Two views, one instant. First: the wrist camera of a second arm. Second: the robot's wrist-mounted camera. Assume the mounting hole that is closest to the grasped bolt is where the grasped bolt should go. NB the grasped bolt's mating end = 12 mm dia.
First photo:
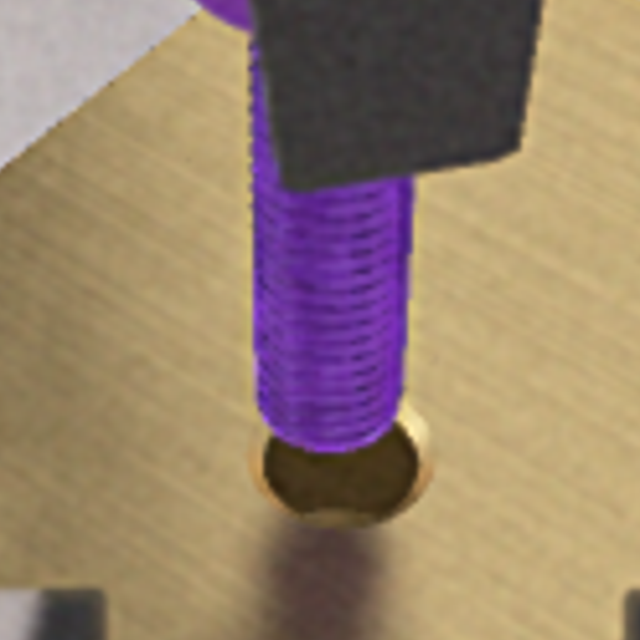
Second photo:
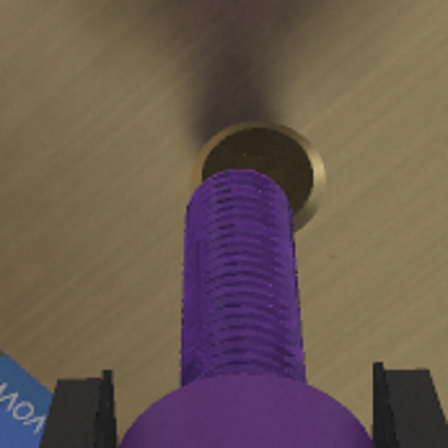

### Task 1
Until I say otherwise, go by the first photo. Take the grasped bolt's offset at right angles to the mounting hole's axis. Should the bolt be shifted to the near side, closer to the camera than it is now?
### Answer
No

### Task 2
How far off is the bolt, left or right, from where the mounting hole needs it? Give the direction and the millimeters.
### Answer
1.1 mm left

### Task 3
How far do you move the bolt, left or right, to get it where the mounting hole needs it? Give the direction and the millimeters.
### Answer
1.1 mm right

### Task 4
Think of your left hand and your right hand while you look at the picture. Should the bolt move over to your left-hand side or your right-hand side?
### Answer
It should move over to the right-hand side.
